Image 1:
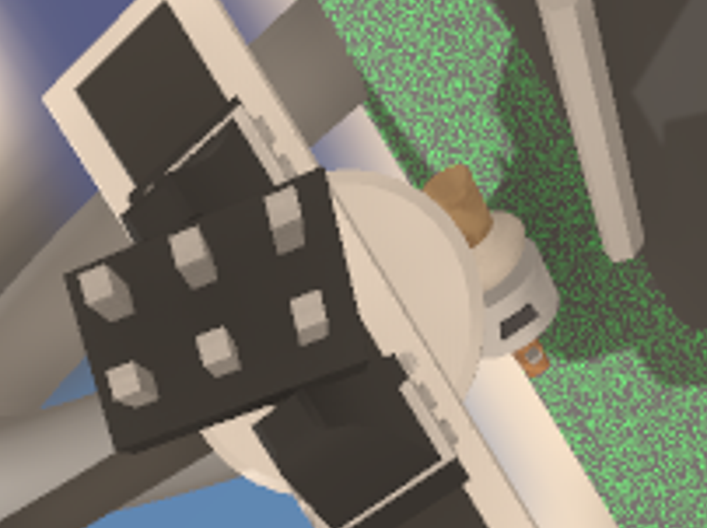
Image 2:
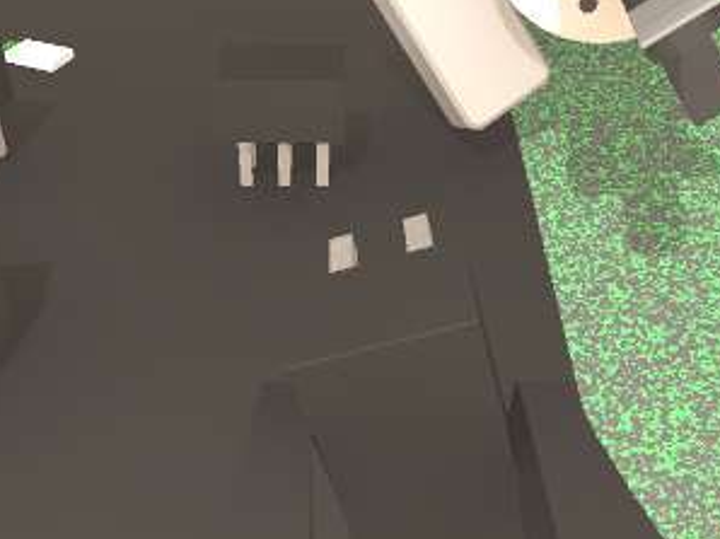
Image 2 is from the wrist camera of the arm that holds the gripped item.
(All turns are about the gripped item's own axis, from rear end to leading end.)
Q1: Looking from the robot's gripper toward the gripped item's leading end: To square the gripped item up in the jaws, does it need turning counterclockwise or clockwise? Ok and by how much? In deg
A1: Clockwise, 17°
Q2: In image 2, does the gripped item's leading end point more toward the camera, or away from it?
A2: Away
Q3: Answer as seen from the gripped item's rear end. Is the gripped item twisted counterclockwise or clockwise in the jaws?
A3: Counterclockwise
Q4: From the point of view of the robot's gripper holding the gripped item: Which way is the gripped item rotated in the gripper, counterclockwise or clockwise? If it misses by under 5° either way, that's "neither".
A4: Counterclockwise
